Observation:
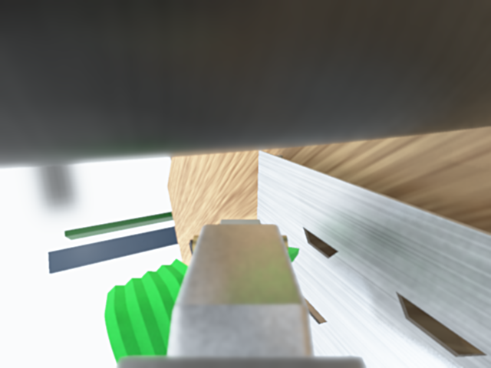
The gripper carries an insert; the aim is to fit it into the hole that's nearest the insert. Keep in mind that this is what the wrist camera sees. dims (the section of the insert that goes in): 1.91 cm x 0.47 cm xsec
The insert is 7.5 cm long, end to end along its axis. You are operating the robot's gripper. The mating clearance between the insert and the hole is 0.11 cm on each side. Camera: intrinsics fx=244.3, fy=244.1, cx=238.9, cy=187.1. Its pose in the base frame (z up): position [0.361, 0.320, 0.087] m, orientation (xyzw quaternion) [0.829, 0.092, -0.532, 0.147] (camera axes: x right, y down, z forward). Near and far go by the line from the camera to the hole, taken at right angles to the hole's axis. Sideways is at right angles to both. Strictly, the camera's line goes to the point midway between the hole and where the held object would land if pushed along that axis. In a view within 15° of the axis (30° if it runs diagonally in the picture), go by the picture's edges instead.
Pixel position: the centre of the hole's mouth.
(318, 244)
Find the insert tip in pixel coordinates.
(291, 249)
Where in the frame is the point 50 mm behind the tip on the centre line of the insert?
(191, 304)
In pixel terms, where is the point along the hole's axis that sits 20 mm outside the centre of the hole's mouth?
(281, 255)
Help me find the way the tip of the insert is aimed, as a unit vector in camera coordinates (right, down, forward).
[0.84, -0.29, 0.45]
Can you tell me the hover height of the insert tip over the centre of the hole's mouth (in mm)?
10.2 mm
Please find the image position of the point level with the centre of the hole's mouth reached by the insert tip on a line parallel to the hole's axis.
(309, 244)
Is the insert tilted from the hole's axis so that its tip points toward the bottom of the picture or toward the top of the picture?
Up
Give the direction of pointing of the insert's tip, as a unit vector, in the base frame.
[-0.13, 0.11, -0.99]
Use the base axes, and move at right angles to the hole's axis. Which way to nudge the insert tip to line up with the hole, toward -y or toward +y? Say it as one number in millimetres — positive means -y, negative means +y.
-3.5
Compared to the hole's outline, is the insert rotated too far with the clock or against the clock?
against
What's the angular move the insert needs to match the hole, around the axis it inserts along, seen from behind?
24 degrees clockwise
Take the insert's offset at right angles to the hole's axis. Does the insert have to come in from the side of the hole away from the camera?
Yes
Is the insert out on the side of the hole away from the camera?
Yes
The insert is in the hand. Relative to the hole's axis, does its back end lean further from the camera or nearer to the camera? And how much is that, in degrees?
Nearer, 1°
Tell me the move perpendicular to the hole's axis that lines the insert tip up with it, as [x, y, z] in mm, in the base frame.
[5.6, 3.5, 0.0]
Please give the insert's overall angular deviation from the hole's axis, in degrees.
10°
